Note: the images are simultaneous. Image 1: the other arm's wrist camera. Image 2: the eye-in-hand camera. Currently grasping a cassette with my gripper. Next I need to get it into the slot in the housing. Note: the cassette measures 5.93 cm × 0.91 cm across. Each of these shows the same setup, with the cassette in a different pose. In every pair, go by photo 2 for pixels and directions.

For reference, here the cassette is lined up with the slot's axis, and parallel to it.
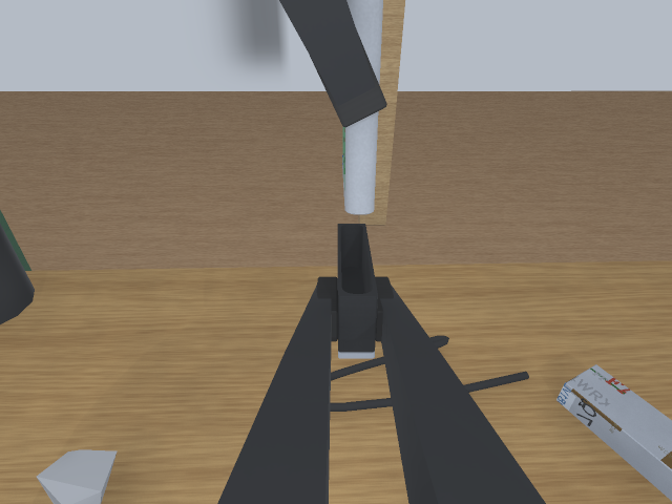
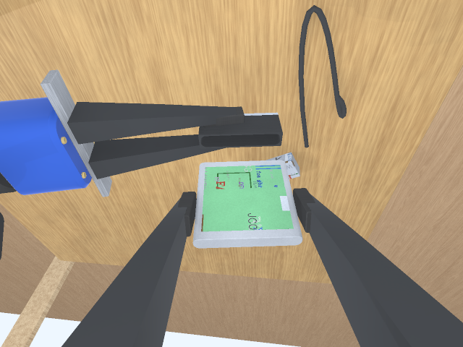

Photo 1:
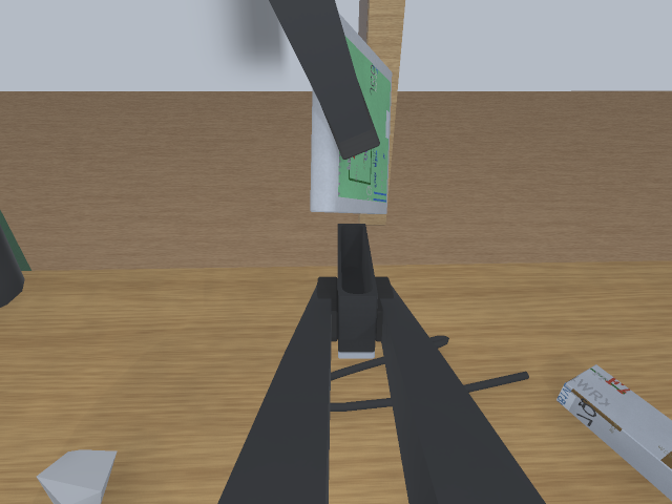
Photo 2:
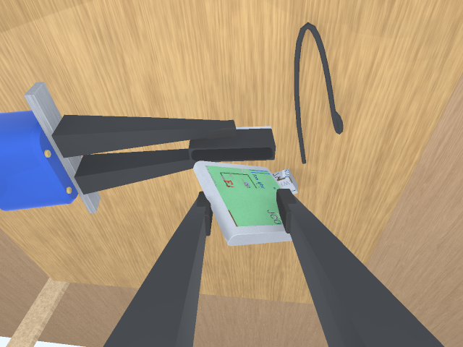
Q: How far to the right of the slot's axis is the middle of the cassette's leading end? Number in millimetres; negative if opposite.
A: 0.3
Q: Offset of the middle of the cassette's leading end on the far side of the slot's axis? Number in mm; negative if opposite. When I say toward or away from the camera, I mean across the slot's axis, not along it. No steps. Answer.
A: -0.4
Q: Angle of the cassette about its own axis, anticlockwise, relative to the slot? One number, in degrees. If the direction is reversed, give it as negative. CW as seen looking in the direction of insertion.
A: -25.1
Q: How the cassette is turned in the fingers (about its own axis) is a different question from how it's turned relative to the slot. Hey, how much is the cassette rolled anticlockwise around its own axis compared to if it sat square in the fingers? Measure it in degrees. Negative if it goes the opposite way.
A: -25.4
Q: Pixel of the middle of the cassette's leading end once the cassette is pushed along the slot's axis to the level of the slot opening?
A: x=232, y=154

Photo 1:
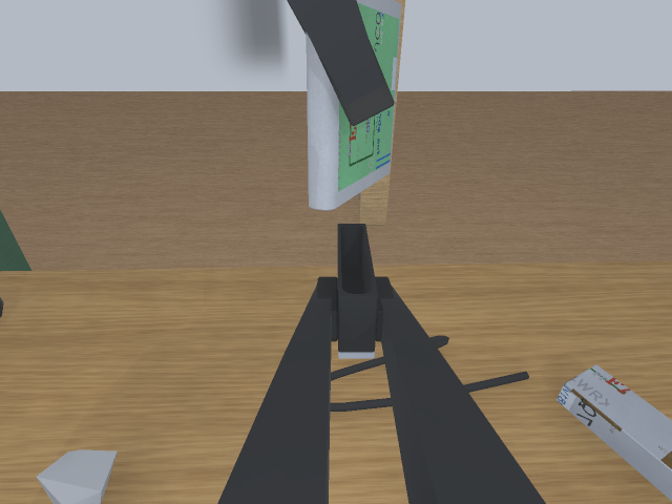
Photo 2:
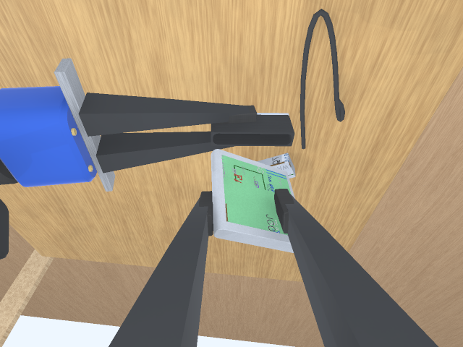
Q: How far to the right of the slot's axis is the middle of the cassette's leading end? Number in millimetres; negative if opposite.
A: -3.4
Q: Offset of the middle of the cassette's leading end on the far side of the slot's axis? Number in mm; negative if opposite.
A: -1.1
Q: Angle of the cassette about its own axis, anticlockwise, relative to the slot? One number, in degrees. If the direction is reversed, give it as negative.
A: -24.9
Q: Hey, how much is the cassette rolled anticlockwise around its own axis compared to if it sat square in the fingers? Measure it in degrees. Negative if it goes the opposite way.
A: -28.6
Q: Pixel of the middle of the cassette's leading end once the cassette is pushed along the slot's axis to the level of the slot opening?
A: x=247, y=138
